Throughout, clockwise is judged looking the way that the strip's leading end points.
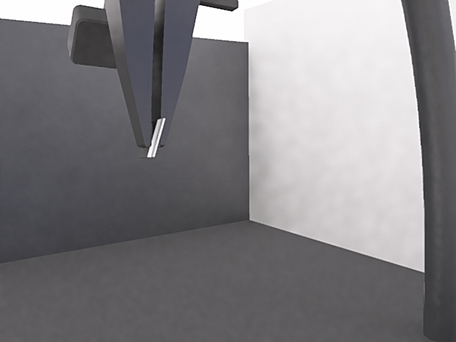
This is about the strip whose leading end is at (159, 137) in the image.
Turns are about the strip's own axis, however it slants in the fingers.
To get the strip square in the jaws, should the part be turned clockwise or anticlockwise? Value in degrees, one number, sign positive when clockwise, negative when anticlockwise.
+16

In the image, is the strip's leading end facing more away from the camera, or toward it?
toward
